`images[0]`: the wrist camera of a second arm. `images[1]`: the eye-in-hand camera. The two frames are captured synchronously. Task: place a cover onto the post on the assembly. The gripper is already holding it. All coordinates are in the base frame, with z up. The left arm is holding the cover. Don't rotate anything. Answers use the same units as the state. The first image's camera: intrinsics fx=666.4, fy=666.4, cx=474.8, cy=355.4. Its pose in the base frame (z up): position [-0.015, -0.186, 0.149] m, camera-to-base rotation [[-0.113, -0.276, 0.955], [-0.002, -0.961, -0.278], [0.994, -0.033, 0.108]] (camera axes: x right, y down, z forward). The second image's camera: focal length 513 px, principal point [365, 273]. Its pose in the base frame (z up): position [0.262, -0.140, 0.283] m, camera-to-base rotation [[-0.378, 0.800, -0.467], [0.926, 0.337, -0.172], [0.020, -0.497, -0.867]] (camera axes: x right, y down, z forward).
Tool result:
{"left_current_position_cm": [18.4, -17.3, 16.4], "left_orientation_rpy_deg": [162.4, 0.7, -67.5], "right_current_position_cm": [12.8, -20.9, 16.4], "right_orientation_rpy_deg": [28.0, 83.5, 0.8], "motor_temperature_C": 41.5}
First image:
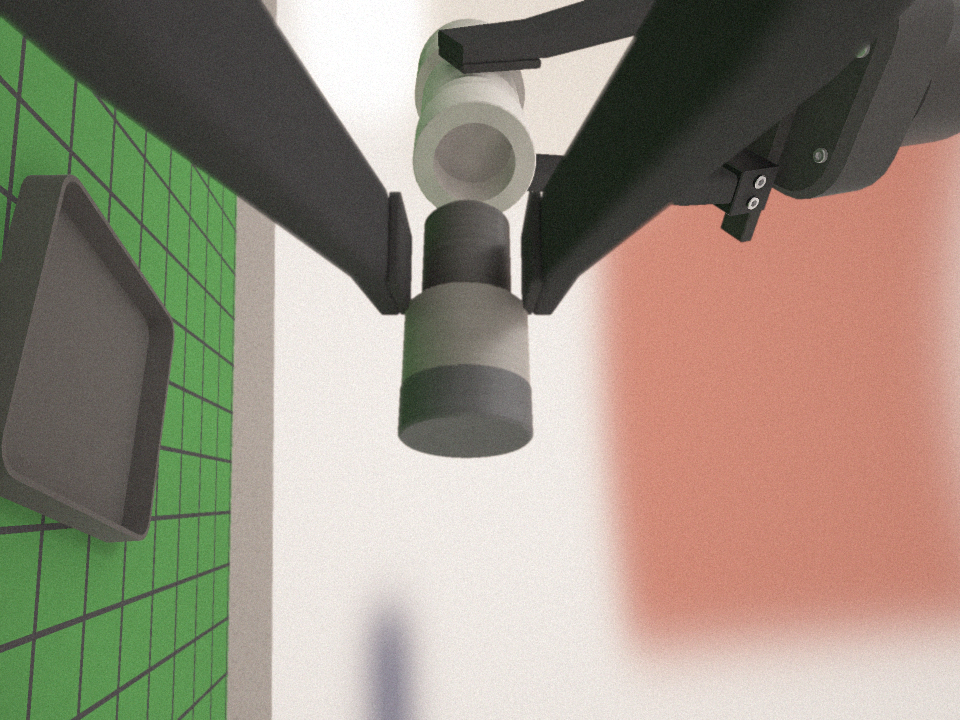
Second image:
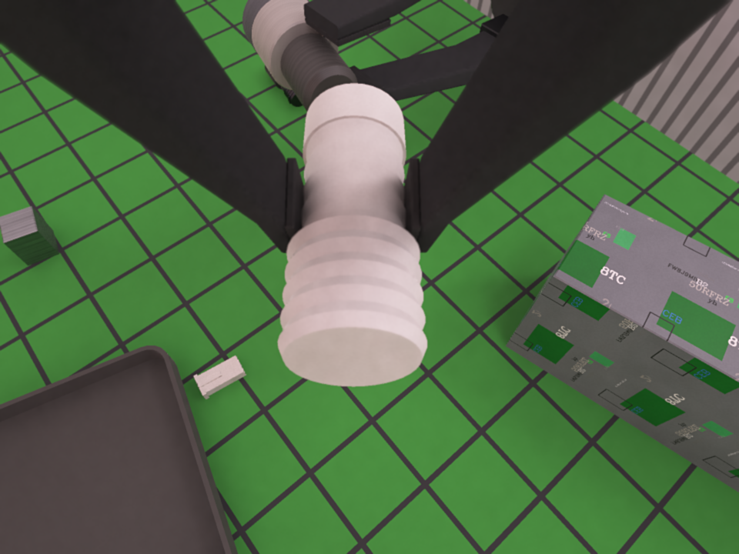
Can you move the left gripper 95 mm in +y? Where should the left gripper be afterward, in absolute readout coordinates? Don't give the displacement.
[18.4, -7.8, 16.4]

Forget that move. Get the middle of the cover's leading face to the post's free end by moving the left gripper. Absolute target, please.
[17.2, -18.6, 16.1]

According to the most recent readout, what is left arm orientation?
[162.4, 0.7, -67.5]
